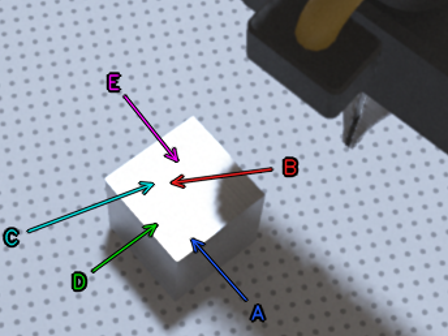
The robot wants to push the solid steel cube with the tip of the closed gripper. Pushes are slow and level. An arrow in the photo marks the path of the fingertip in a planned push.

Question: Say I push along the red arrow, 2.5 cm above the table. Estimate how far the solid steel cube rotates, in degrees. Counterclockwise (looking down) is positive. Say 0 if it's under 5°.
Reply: 28
